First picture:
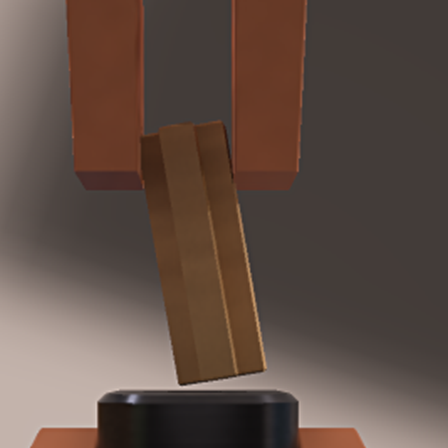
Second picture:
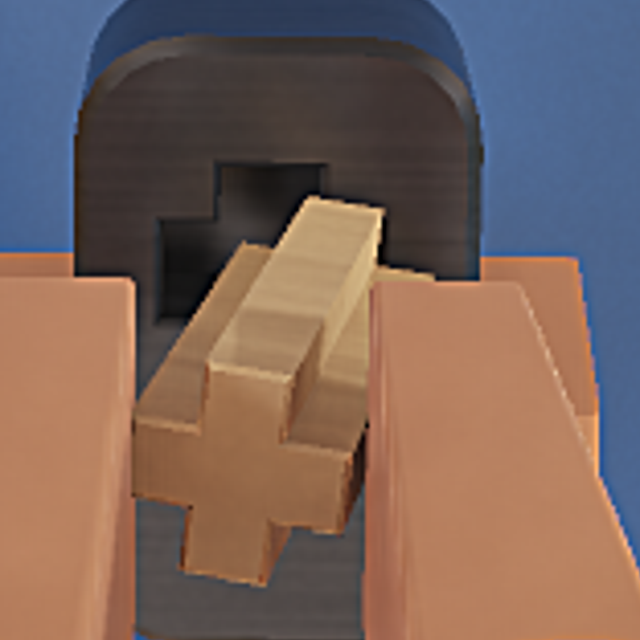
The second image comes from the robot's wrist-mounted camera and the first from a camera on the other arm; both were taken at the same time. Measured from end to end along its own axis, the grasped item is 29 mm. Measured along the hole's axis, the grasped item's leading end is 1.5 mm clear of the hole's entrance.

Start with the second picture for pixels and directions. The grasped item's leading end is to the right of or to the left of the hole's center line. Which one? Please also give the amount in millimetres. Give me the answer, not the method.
Right, 3 mm
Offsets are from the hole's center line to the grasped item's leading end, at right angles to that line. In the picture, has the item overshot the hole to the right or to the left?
It has overshot to the right.
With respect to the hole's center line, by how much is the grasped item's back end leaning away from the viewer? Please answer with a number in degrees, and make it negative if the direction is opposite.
-1
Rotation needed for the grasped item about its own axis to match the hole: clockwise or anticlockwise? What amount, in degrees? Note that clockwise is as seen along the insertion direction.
Anticlockwise, 7°
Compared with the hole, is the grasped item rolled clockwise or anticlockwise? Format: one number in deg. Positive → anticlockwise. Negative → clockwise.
-7
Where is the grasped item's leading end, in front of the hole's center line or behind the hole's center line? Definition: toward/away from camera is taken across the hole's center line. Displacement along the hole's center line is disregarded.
Behind
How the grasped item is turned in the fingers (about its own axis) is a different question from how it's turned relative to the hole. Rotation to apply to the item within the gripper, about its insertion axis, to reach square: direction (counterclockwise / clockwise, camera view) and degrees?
counterclockwise, 7°
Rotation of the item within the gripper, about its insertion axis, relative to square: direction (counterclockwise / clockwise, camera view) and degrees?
clockwise, 7°
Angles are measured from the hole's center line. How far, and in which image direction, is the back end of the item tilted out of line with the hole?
10° to the left
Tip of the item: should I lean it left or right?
Left.
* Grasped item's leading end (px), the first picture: [223, 378]
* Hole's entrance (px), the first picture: [194, 391]
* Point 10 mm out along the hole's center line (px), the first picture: [194, 305]
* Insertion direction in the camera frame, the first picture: [0.00, 1.00, 0.04]
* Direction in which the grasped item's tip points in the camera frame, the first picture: [0.17, 0.98, 0.04]
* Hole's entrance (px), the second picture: [270, 274]
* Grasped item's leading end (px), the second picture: [333, 293]
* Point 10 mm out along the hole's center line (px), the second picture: [270, 331]
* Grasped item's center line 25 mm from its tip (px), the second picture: [249, 447]
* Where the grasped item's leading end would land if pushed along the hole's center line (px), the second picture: [332, 285]
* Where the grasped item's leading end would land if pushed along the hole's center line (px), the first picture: [223, 391]
